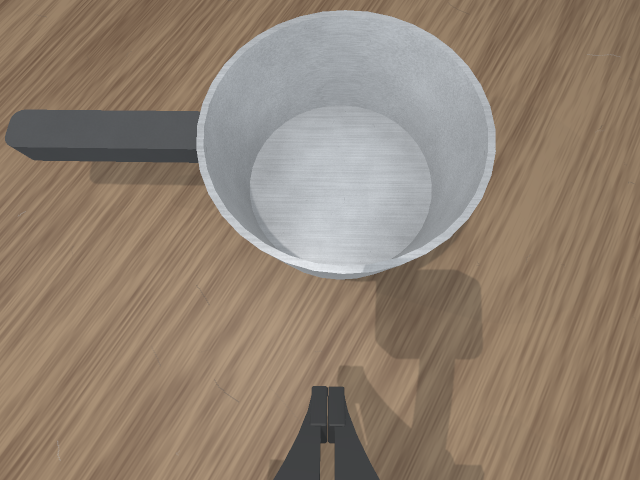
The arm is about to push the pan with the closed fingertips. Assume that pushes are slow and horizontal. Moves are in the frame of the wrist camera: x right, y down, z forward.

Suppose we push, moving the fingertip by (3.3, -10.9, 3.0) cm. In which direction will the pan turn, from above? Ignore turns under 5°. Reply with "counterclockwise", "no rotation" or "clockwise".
counterclockwise

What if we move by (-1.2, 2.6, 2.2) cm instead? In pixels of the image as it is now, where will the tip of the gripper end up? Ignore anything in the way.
(301, 428)

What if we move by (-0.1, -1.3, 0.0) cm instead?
(326, 363)

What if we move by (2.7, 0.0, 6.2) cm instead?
(371, 347)
